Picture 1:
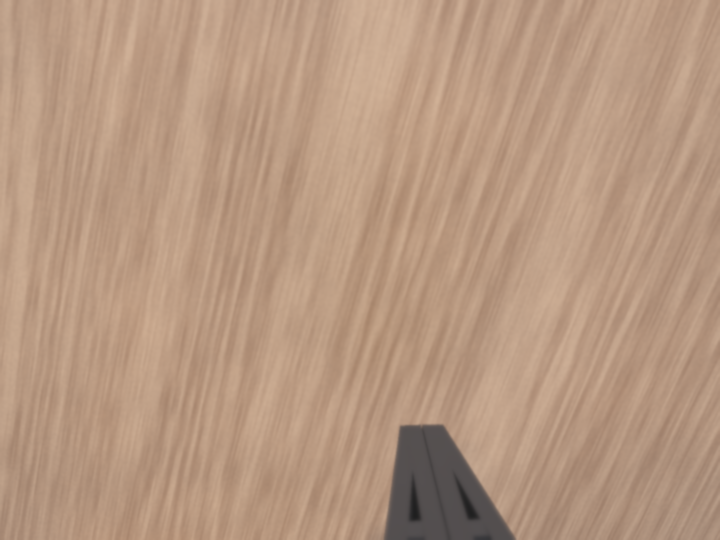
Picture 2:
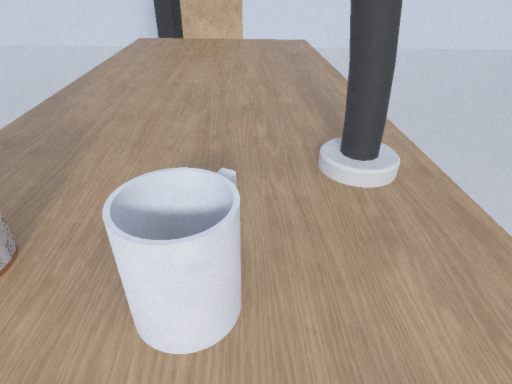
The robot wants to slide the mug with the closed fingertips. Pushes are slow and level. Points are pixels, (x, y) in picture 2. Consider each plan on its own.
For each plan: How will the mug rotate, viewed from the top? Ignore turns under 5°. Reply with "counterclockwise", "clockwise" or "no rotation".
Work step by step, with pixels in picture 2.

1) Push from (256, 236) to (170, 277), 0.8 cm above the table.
Center of mass: (188, 258)
Looking along the push, its line passes 1.8 cm right of the center of mass.
Pushing on the right turns it counterclockwise.
Answer: counterclockwise

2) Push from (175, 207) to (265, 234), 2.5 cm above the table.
Center of mass: (188, 258)
Looking along the push, its line passes 5.6 cm left of the center of mass.
Pushing on the left turns it clockwise.
Answer: clockwise

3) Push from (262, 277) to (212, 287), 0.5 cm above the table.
Center of mass: (188, 258)
The line of the push goes through the center of mass.
That leaves almost no lever to turn it.
Answer: no rotation
